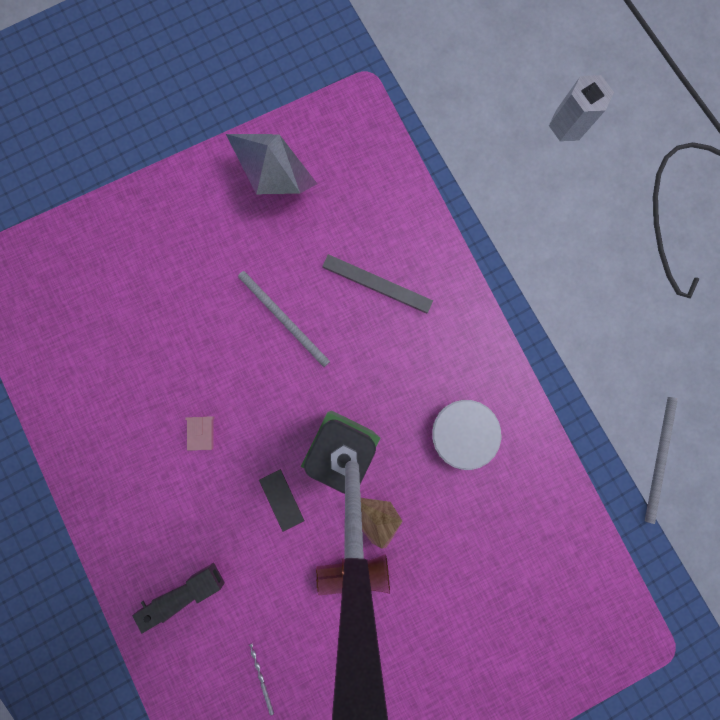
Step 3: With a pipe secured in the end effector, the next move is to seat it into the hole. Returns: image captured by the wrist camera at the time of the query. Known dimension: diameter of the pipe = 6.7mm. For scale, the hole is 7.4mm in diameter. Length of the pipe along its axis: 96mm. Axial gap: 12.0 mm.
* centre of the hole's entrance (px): (344, 460)
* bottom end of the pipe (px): (352, 466)
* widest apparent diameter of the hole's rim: 15 px
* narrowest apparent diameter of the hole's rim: 14 px
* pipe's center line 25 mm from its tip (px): (352, 494)
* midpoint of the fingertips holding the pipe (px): (354, 581)
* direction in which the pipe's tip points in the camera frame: [-0.03, -0.26, 0.96]
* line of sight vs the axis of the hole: 6.6°
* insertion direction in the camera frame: [-0.03, 0.09, 1.00]
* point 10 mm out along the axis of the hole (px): (343, 463)
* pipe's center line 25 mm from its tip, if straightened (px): (352, 474)
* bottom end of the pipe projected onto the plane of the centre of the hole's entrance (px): (351, 463)
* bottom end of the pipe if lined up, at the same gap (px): (343, 463)

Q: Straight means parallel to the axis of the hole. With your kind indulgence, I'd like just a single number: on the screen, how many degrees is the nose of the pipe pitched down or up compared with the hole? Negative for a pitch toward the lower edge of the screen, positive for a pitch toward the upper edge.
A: +20.6°

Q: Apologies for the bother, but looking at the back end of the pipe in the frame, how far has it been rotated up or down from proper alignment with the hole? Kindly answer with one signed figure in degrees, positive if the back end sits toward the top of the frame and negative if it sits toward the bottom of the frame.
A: -20.6°

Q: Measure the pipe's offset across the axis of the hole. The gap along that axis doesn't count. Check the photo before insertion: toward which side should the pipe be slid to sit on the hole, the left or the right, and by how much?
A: The left, 4.0 mm

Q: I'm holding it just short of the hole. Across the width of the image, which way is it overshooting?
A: To the right.

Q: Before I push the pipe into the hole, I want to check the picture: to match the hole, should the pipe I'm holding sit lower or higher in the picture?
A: higher

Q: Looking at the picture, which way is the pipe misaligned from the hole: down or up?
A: Down

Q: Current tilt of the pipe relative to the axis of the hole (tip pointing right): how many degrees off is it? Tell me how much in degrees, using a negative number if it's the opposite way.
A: 0.0
